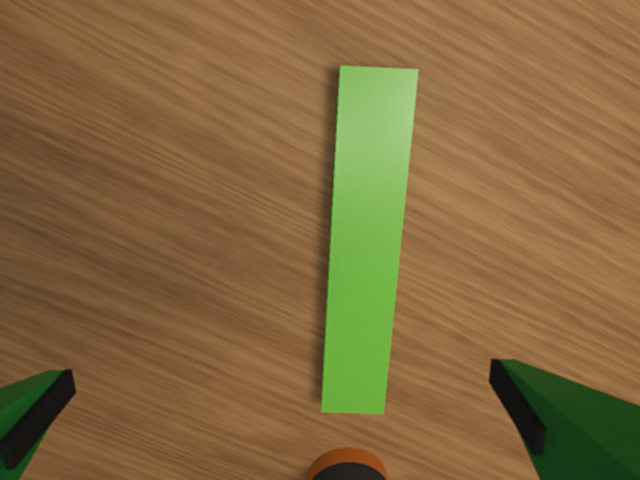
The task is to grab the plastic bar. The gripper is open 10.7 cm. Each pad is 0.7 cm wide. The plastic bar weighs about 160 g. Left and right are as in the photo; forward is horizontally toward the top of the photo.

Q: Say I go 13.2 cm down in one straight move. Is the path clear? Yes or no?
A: Yes
